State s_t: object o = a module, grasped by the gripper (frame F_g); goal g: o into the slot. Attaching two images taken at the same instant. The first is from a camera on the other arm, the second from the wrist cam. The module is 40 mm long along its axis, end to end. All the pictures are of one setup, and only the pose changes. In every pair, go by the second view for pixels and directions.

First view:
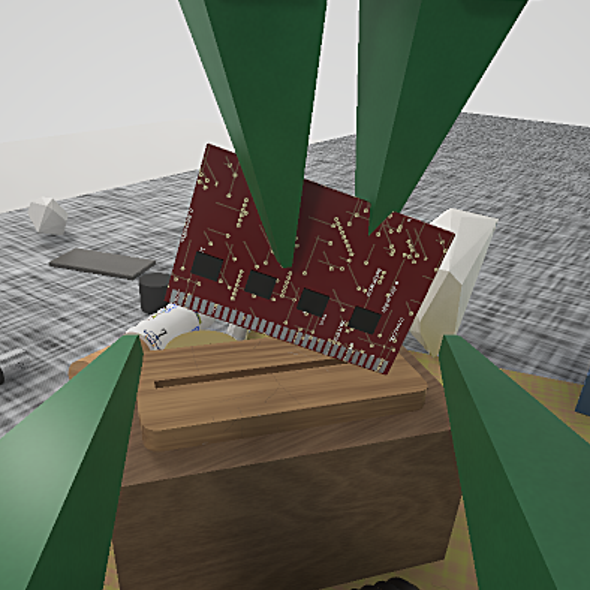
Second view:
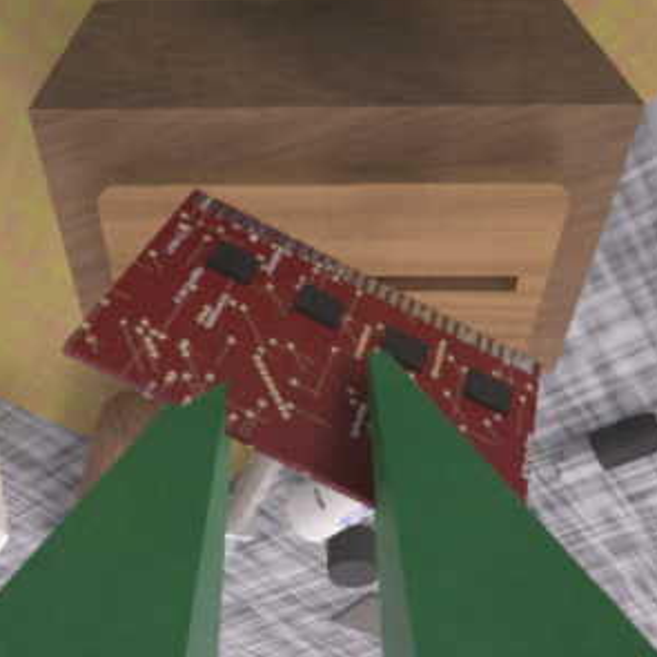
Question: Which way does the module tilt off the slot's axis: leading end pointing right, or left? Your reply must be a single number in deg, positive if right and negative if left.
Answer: 17
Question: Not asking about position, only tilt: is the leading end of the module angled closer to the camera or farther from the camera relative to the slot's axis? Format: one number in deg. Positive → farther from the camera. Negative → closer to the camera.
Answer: 3
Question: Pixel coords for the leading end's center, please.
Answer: (367,278)
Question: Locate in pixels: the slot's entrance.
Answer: (352,284)
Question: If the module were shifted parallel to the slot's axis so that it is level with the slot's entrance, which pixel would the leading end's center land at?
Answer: (360,211)
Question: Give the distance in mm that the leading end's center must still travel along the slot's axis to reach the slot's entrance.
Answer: 20.3 mm

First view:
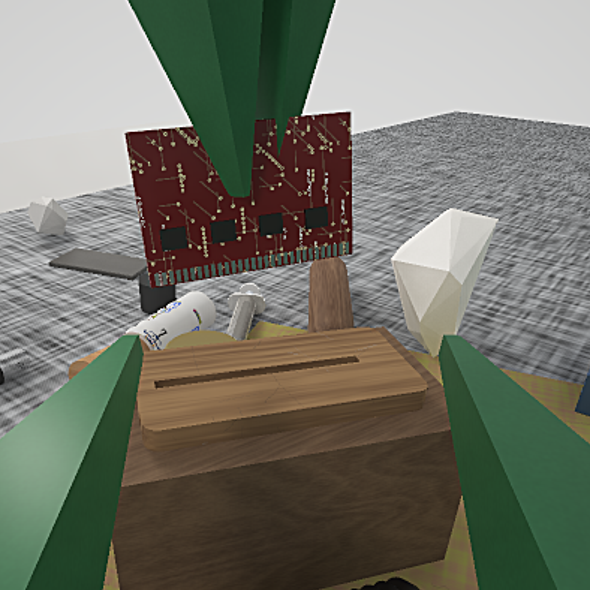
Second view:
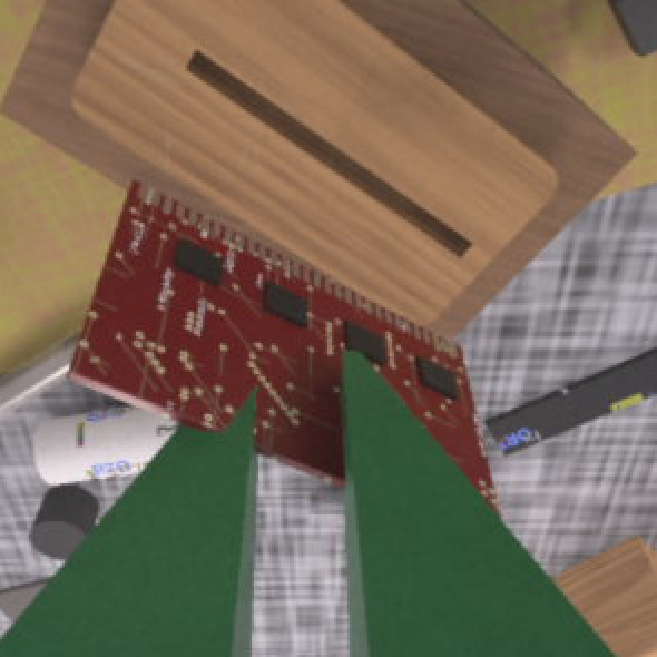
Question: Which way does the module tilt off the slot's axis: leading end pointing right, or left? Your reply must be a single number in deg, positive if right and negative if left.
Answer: 1
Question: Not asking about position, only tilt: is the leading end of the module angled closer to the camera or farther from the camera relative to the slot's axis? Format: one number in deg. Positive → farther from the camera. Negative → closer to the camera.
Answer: -8
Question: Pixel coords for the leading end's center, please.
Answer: (309,273)
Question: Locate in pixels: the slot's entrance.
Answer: (339,162)
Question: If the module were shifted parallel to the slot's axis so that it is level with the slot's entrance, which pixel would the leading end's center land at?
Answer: (307,200)
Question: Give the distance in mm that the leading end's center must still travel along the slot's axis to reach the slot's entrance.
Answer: 29.2 mm
